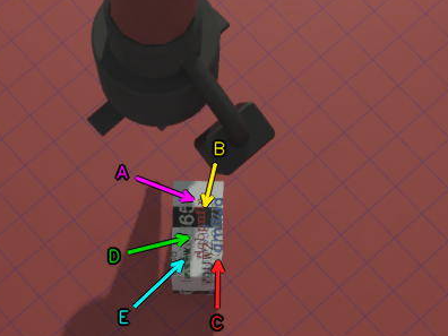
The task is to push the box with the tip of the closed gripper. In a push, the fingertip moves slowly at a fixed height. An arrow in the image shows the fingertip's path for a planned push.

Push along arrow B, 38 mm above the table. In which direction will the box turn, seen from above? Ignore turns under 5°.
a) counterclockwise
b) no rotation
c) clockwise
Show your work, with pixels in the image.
The push goes from (215, 164) to (205, 205).
In the image, it goes mostly down.
The center of mass is at (197, 239).
The push's line passes through the center of mass.
Pushing down, through the center of mass, slides it with almost no turn.
Answer: b
